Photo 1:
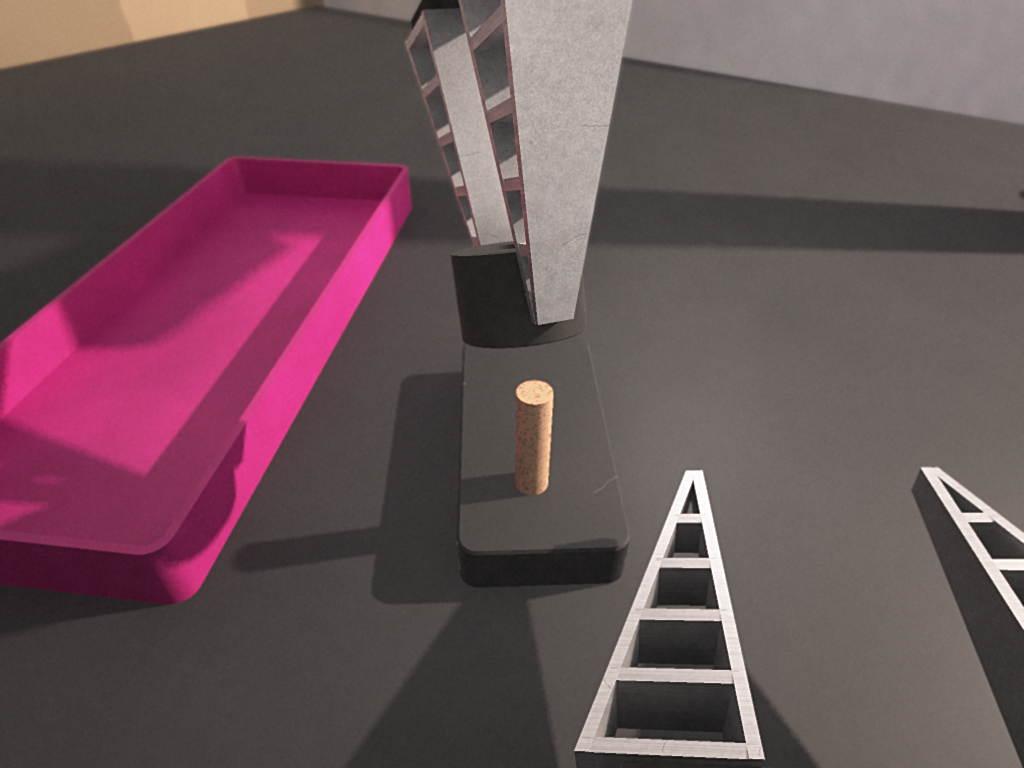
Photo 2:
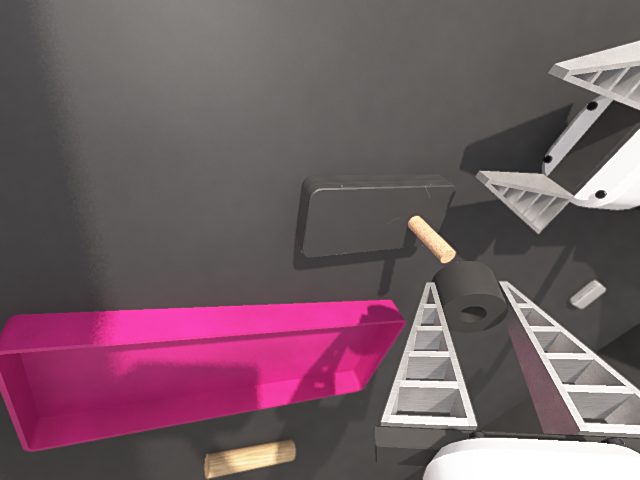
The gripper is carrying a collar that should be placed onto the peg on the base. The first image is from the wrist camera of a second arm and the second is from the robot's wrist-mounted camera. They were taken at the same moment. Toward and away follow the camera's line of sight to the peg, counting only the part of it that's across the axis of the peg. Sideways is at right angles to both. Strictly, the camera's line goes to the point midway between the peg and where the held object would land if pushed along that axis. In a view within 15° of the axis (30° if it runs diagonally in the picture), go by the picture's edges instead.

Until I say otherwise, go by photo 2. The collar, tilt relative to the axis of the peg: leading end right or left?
Right
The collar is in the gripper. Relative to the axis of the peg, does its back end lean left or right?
Left
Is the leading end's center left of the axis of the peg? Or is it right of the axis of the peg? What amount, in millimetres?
3.8 mm left
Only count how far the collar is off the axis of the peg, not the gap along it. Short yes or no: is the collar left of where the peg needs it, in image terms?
Yes
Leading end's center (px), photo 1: [524, 332]
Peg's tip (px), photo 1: [534, 392]
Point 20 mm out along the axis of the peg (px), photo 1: [537, 323]
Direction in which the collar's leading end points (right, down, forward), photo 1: [0.11, 0.95, 0.29]
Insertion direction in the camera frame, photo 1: [0.00, 0.77, 0.64]
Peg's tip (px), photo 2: [448, 256]
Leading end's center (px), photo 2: [461, 281]
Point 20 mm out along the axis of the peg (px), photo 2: [473, 282]
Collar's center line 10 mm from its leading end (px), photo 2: [466, 297]
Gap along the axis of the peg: 15.8 mm
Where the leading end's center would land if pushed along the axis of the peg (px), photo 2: [442, 260]
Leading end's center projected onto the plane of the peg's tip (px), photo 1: [523, 385]
